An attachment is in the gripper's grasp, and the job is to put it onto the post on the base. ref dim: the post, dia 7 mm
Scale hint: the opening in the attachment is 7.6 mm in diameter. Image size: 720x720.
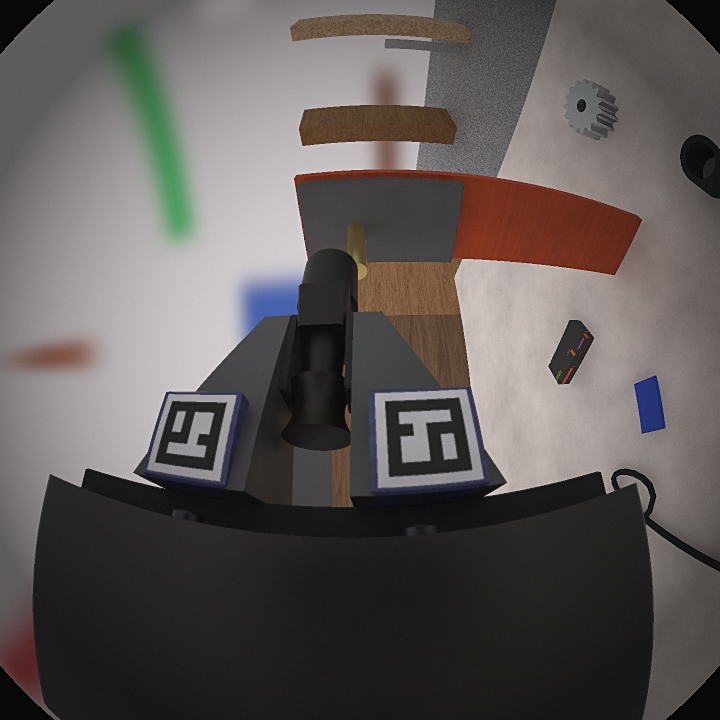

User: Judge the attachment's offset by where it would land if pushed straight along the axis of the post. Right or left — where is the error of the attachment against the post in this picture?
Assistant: Left
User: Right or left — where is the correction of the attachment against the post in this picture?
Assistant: Right
